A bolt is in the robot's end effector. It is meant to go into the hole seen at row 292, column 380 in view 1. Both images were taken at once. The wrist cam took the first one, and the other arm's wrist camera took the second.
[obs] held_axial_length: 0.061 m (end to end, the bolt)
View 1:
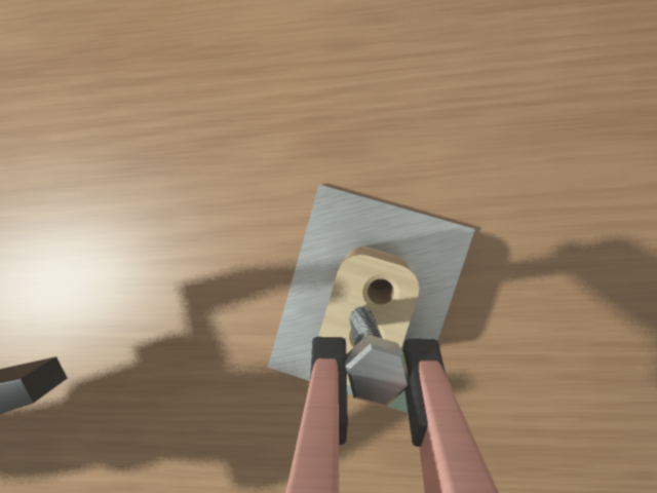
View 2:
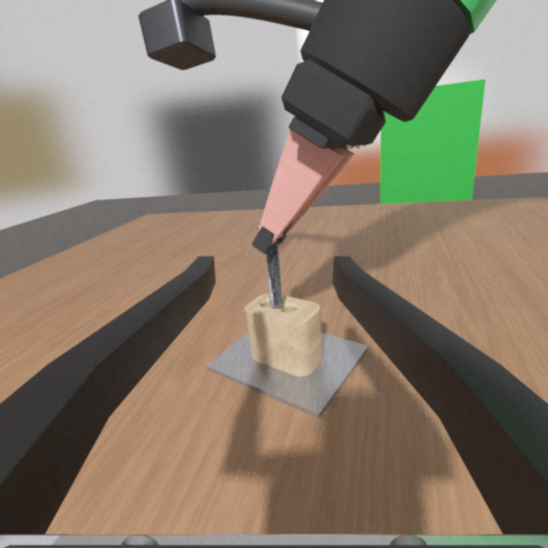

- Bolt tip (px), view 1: (361,318)
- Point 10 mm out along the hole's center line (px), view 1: (381,297)
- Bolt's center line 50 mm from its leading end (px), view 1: (374,361)
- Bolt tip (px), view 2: (276,304)
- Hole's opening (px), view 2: (267,302)
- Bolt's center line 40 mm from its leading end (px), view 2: (272,253)
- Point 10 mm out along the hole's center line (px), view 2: (266,291)
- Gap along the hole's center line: 2.9 mm
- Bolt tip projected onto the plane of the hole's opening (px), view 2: (276,308)
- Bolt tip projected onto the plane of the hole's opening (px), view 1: (361,316)
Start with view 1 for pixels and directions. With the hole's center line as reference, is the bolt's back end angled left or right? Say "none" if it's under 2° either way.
Right
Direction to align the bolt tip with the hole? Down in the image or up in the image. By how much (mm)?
Up, 10.2 mm
